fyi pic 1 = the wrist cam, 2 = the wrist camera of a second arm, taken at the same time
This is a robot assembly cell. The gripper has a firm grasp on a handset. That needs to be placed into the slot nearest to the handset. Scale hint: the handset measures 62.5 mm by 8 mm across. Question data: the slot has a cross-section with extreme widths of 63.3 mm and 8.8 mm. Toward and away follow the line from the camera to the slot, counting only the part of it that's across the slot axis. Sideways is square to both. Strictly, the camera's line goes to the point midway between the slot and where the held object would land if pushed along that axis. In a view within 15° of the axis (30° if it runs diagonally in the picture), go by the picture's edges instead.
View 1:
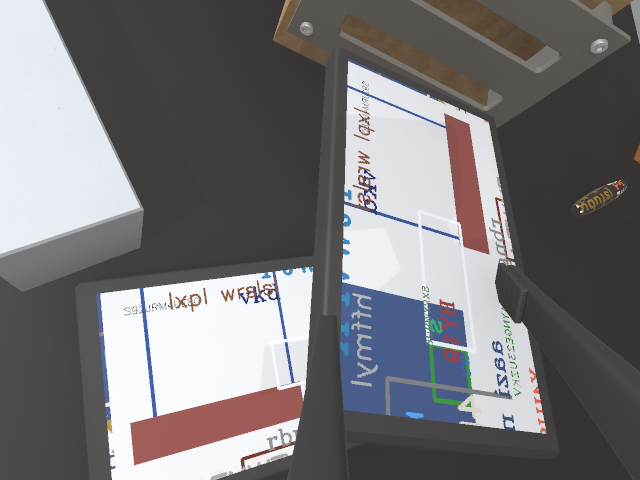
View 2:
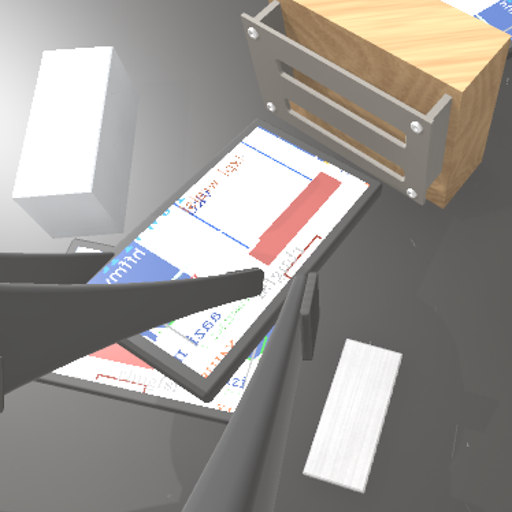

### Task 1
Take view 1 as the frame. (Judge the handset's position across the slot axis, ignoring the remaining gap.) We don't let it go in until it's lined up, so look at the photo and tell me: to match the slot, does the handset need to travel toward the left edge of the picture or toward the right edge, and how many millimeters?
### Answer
Toward the right edge, 1.8 mm
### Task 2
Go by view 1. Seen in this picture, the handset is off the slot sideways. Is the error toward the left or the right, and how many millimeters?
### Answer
Toward the left, 1.8 mm
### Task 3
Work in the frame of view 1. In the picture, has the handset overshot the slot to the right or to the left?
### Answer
It has overshot to the left.
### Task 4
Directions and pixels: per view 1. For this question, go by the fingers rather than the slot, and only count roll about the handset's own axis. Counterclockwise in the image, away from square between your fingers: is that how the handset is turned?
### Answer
No
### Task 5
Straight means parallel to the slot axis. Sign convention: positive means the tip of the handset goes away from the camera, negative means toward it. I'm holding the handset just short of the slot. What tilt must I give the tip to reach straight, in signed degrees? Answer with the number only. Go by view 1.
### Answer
-6
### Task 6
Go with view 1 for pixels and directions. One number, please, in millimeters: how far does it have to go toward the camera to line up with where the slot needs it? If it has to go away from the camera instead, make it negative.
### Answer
-1.9 mm
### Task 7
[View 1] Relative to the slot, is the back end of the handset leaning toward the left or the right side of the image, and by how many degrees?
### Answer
Toward the right side, 9 degrees
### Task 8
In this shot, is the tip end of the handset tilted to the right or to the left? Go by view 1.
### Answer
It's tilted to the left.
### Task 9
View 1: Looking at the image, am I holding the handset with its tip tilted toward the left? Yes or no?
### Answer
Yes
